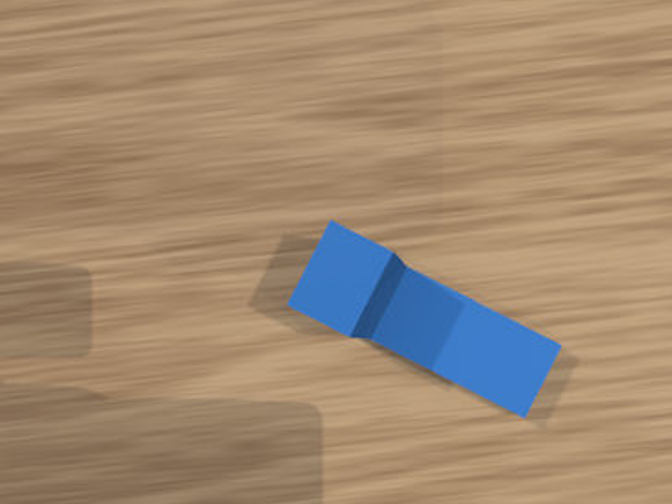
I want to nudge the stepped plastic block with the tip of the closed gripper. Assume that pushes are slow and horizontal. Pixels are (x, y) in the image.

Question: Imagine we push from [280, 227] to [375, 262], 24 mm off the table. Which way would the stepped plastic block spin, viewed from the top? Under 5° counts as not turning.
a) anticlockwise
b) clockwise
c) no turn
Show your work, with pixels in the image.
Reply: In the image, it goes mostly right.
The center of mass is at [406, 311].
The push's line passes above the center of mass.
Pushing right, above the center of mass, turns it clockwise.
Answer: b
